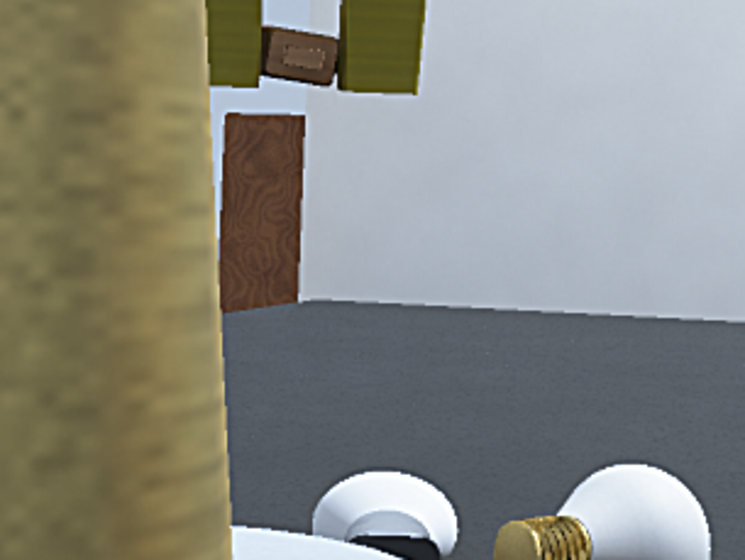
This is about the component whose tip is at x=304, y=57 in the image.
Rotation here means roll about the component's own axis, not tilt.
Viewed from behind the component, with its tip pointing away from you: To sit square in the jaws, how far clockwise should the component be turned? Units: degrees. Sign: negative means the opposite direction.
7

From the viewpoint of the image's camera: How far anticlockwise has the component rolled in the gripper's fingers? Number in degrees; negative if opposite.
-7
